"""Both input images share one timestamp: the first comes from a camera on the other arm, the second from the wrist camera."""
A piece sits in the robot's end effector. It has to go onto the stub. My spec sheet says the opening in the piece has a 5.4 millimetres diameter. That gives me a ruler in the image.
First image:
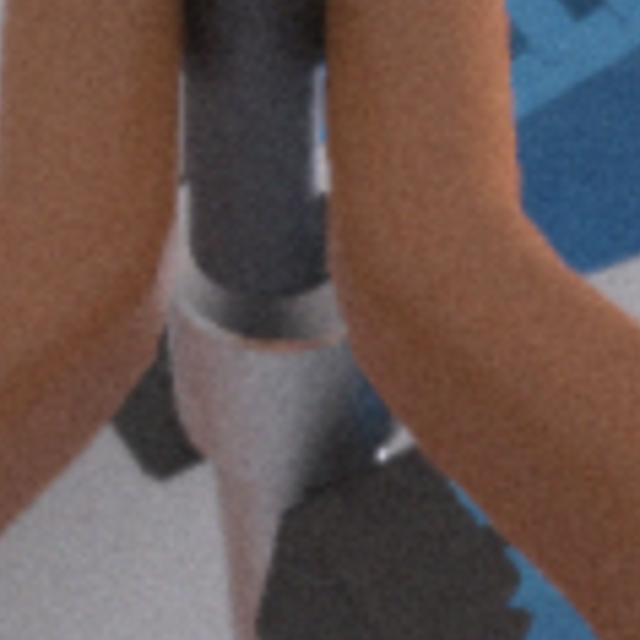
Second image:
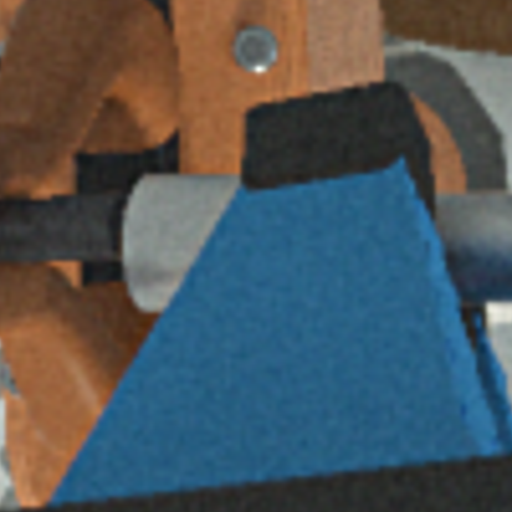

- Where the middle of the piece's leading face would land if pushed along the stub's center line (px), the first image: (284, 205)
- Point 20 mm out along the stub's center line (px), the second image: (380, 216)
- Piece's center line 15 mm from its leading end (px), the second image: (348, 246)
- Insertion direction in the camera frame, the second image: [-0.93, 0.04, 0.35]
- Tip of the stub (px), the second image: (125, 226)
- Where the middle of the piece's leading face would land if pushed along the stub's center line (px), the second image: (116, 243)
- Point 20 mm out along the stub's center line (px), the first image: (250, 462)
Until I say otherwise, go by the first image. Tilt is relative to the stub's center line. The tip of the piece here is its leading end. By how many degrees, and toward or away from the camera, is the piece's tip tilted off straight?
5 degrees, away from the camera.
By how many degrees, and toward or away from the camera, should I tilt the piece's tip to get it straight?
5 degrees, toward the camera.
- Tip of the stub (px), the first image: (252, 237)
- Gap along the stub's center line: 2.7 mm
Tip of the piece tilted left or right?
Left
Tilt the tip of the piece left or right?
Right
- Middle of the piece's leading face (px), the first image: (283, 239)
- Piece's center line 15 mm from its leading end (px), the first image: (297, 433)
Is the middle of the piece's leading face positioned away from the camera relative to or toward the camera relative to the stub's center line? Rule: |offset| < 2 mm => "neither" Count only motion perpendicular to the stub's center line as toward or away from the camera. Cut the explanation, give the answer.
neither
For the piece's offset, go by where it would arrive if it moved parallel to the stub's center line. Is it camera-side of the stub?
No.
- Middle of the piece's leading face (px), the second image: (149, 242)
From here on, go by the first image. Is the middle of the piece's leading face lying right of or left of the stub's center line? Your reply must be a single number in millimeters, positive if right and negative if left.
1.2
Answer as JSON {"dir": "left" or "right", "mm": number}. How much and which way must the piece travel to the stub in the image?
{"dir": "left", "mm": 1.2}
